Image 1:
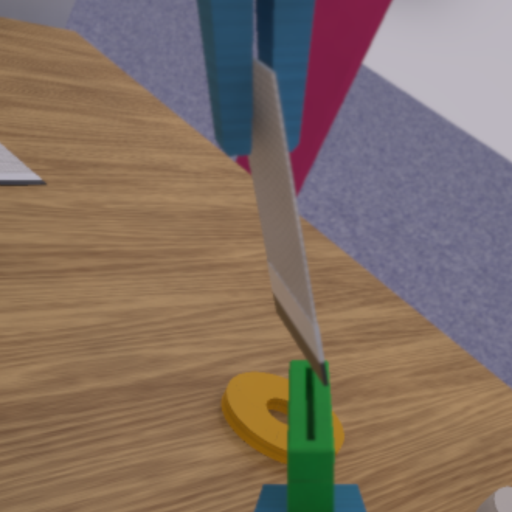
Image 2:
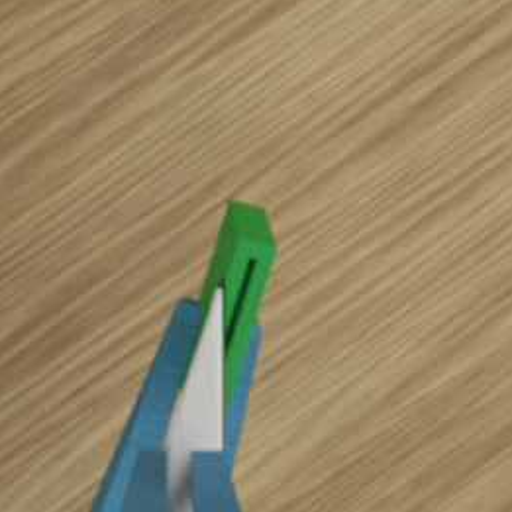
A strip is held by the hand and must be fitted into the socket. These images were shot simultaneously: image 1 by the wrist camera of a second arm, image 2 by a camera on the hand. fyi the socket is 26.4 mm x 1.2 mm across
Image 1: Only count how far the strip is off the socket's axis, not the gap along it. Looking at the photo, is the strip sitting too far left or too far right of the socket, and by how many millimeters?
Too far left, 1.5 mm
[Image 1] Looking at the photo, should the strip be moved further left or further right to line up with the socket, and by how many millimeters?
Further right, 1.5 mm
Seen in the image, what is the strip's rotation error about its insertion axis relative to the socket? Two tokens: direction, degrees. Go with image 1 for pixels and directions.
anticlockwise 16
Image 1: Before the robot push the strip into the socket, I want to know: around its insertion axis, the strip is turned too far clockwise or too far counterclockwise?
Too far counterclockwise
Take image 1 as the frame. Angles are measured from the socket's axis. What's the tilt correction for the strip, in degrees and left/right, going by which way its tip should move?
9° left
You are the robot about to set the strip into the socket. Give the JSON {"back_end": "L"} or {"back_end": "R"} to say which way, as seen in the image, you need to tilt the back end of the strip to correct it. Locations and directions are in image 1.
{"back_end": "R"}
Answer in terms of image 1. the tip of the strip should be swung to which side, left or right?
left
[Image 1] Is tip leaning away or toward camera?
away
